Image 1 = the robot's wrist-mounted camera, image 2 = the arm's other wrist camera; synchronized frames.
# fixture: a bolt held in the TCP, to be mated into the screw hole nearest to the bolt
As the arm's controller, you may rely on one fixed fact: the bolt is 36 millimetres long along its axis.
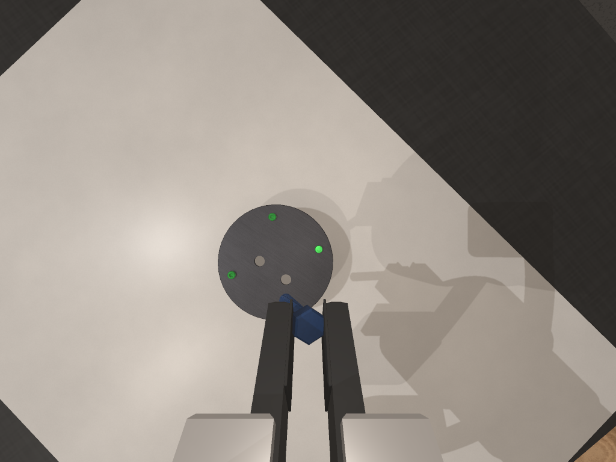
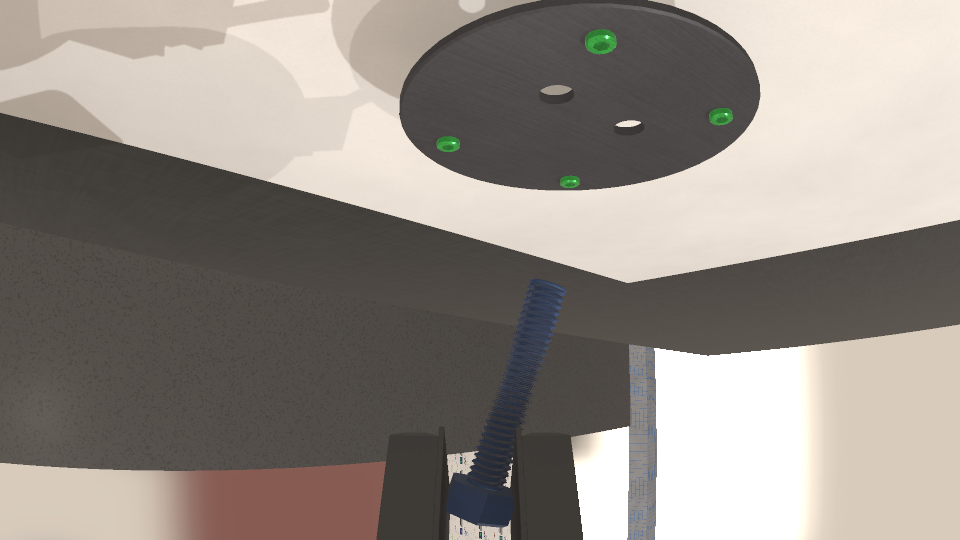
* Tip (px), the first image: (285, 300)
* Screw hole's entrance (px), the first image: (285, 279)
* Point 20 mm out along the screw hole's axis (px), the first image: (282, 287)
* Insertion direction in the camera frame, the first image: [0.00, 0.03, 1.00]
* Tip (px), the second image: (548, 284)
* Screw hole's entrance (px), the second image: (556, 94)
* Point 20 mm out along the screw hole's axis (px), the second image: (563, 200)
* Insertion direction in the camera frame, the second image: [0.00, -0.97, 0.23]
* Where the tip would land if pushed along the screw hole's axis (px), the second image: (539, 86)
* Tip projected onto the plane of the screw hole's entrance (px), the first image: (291, 284)
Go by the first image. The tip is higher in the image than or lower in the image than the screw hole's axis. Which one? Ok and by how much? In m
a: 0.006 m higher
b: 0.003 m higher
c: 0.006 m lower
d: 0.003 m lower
d
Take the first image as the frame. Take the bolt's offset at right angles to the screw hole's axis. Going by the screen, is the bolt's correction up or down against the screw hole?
The correction is up on the screen.
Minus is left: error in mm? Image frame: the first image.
3 mm
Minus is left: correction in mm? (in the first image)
-3 mm
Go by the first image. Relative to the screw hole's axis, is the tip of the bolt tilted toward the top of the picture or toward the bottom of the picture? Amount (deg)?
Down, 2°
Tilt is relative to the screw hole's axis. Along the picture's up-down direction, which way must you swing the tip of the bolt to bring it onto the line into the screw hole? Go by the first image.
Upward
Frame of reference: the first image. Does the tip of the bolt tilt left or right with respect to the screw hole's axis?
Left
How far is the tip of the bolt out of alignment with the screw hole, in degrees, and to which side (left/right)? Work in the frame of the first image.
18 degrees, left
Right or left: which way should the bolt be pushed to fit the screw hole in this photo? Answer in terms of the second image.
It should be pushed to the right.
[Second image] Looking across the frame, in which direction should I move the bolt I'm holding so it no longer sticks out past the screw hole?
To the right.
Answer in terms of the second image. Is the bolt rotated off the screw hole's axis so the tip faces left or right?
Right
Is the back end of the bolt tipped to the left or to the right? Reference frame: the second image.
left
